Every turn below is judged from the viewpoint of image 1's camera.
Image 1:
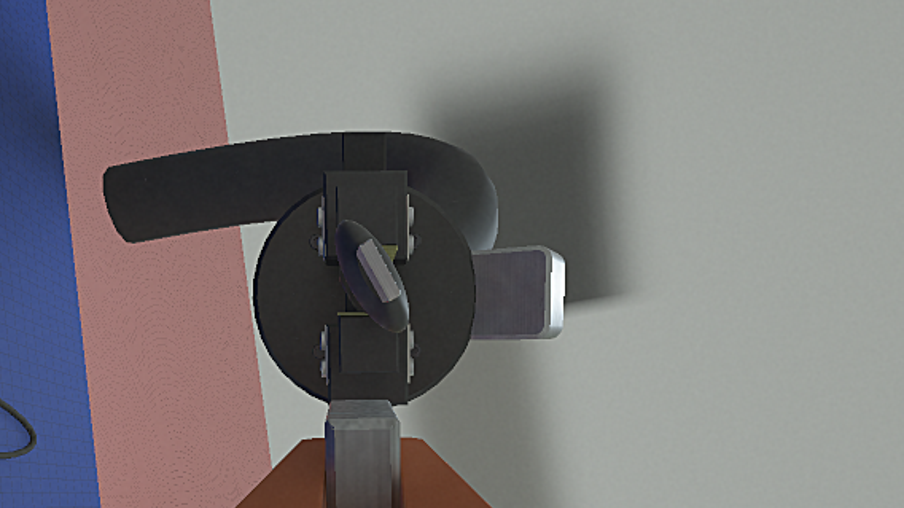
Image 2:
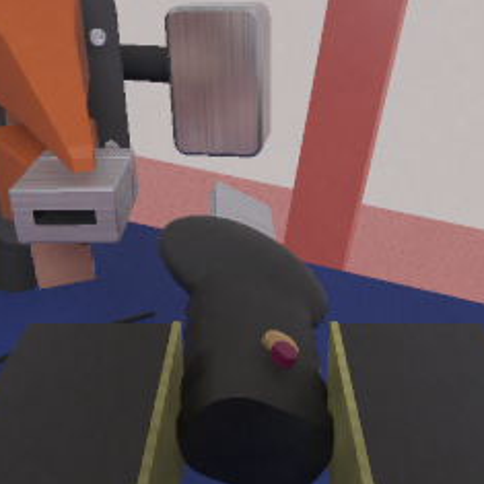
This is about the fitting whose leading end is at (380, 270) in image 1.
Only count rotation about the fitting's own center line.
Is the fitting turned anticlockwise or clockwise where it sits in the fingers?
anticlockwise
